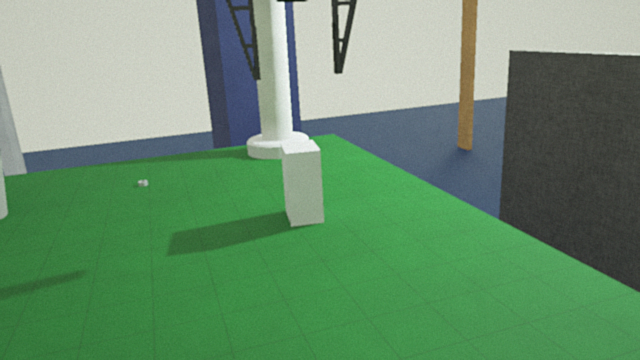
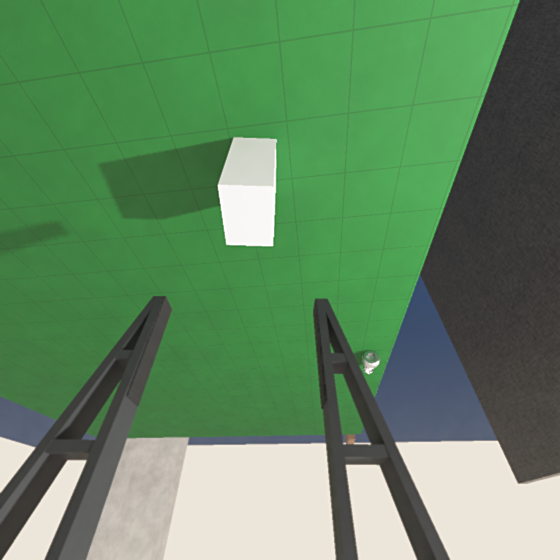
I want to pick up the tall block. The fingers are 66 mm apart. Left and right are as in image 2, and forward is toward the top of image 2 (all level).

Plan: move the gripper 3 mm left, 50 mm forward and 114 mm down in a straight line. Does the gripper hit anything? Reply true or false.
false
